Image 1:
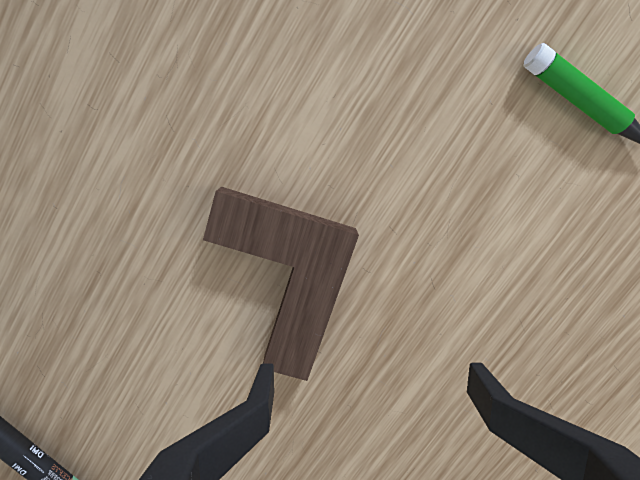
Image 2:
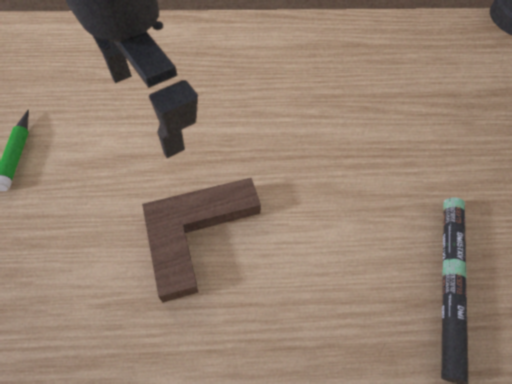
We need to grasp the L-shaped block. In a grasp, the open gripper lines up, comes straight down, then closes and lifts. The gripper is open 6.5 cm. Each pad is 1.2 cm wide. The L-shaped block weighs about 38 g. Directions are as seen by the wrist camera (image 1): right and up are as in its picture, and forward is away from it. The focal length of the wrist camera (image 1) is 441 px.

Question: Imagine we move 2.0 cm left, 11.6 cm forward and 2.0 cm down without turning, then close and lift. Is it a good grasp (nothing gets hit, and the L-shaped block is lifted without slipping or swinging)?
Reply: Yes.
